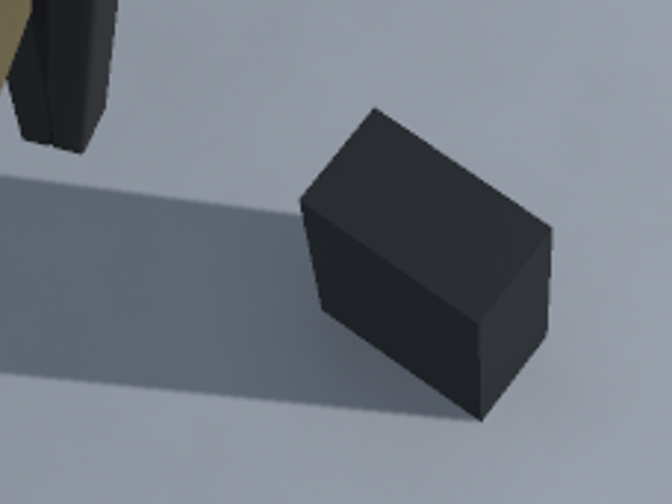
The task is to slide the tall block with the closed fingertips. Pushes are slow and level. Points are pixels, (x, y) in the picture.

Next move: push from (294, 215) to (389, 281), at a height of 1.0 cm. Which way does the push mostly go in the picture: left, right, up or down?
right

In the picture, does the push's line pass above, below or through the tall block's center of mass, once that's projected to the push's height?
Through it

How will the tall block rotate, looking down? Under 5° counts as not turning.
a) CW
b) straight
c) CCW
b
